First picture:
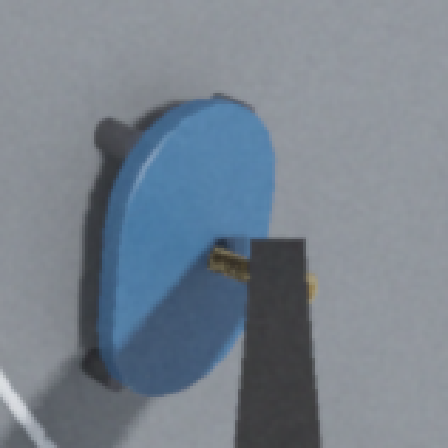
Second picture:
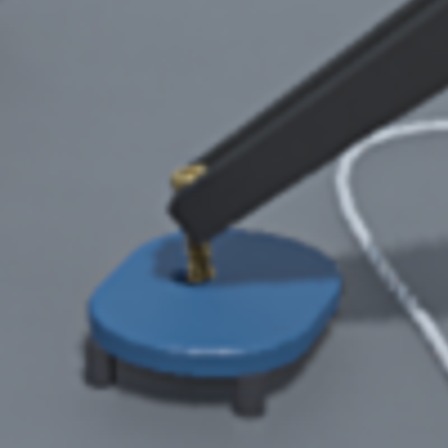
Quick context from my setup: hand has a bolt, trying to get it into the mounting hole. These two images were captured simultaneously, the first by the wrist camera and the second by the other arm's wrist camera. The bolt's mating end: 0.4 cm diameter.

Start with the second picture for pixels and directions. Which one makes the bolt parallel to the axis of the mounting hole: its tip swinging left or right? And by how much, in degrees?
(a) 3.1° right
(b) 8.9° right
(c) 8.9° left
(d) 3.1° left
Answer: c

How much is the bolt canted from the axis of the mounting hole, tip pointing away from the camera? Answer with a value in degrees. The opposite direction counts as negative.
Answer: -1.0

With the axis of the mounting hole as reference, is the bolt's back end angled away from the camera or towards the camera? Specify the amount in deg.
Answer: away, 1.0°

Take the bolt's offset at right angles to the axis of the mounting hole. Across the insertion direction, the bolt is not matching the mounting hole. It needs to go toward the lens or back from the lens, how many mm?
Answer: Back from the lens, 1.0 mm.

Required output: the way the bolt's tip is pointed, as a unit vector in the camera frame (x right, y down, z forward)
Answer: [0.13, 0.96, 0.23]

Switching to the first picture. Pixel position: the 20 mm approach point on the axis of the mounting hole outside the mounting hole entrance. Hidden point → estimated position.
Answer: x=318, y=303

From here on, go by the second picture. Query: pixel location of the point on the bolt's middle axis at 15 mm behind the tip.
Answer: x=191, y=188

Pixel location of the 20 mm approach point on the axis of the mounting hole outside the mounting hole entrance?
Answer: x=193, y=157

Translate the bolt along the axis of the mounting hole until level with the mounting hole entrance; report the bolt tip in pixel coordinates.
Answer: x=202, y=280

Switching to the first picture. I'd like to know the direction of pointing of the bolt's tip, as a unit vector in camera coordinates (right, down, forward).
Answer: [-0.85, -0.32, 0.42]

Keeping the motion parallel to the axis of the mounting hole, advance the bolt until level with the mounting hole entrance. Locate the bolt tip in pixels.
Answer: x=211, y=257

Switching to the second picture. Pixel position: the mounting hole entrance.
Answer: x=188, y=277

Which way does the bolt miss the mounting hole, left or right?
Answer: right

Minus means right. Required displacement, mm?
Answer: 2.2 mm

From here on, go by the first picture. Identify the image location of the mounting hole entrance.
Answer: x=221, y=255

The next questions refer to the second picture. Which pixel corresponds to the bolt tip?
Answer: x=202, y=277

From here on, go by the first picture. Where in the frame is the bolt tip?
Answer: x=213, y=258
